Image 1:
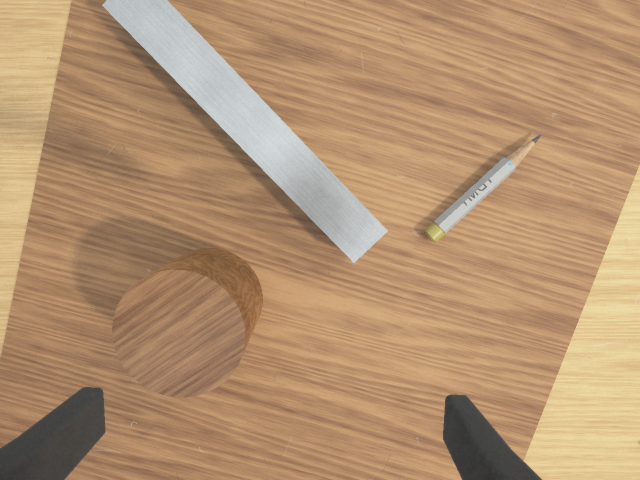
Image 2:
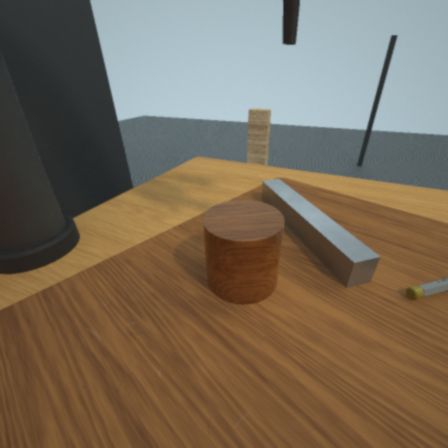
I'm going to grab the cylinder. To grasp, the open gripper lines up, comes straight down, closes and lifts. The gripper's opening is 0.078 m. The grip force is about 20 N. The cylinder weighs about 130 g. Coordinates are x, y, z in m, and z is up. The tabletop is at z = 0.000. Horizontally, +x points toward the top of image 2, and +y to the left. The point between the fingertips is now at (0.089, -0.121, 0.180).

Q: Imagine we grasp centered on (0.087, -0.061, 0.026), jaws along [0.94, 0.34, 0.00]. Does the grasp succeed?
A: No.
